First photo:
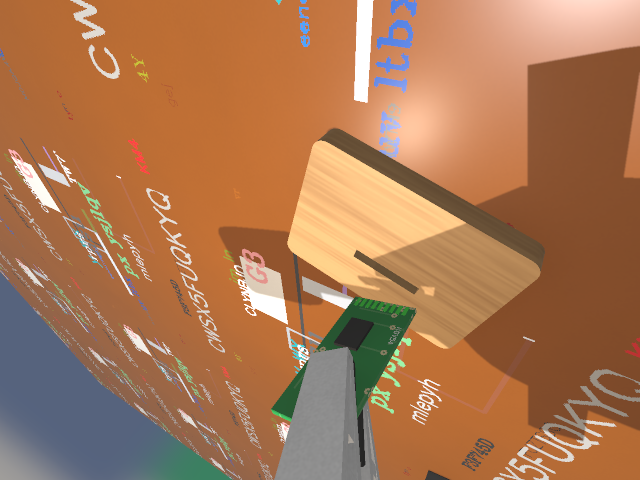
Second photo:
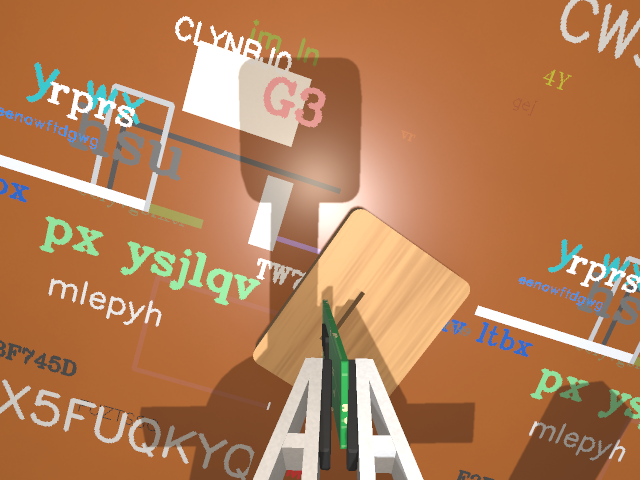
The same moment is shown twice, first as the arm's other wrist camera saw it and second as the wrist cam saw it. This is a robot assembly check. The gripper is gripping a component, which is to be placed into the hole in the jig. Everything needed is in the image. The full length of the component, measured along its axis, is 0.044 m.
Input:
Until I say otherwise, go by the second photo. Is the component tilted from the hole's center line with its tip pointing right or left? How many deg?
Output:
4 degrees left
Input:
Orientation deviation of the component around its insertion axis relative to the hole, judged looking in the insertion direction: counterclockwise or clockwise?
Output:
counterclockwise
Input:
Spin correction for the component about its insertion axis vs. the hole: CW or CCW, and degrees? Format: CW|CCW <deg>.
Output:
CW 35
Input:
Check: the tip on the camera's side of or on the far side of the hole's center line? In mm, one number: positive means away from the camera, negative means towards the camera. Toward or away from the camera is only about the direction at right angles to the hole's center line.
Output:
0.9
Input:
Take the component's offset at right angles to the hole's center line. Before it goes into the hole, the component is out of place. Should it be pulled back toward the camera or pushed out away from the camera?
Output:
Pulled back
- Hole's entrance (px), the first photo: x=385, y=272
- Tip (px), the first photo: x=384, y=303
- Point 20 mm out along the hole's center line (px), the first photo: x=356, y=318
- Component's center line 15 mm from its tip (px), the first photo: x=362, y=337
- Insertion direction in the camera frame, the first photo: [0.50, -0.60, 0.62]
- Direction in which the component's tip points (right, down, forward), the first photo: [0.53, -0.54, 0.65]
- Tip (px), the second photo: x=324, y=329
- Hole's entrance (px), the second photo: x=342, y=316
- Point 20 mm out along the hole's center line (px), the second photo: x=346, y=339
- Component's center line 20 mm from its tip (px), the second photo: x=331, y=356
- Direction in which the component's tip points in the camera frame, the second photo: [-0.09, -0.16, 0.98]
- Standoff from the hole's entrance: 7.4 mm
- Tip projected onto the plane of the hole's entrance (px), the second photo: x=324, y=321
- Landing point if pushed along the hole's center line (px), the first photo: x=394, y=287
